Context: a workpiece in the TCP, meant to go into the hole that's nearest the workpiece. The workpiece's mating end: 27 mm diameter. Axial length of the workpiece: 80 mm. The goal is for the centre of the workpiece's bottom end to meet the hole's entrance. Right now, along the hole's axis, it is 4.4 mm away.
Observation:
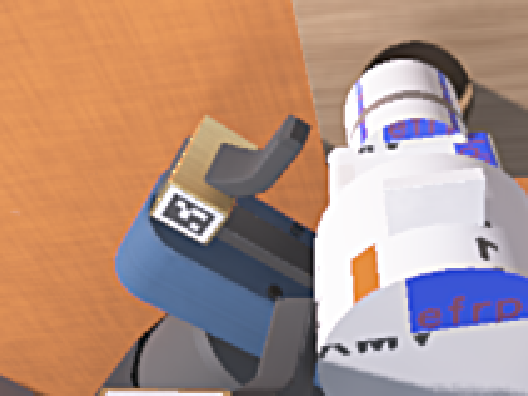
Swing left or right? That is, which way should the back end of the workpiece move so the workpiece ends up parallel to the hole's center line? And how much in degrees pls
left, 8°
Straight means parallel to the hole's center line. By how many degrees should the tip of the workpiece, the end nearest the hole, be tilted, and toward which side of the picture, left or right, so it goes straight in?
8° to the right
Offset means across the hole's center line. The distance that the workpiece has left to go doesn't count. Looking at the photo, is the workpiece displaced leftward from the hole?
Yes
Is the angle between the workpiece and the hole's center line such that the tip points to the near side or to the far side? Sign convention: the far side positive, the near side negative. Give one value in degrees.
1
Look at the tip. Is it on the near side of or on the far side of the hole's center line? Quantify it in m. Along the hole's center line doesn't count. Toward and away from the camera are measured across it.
far side, 0.0014 m
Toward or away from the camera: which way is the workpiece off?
Away from the camera
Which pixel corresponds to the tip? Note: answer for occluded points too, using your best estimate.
x=402, y=111
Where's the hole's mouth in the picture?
x=416, y=98
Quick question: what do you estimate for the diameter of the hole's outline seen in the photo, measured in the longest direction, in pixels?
111 px
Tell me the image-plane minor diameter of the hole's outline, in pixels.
103 px
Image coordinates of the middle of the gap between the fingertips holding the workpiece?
x=443, y=316
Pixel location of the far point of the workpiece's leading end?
x=398, y=157
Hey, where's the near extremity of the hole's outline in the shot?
x=422, y=44
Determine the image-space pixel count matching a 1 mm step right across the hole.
4.1
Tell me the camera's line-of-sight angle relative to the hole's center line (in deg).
29°
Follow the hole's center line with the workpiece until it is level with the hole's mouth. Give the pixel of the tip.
x=403, y=102
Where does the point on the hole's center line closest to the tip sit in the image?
x=416, y=108
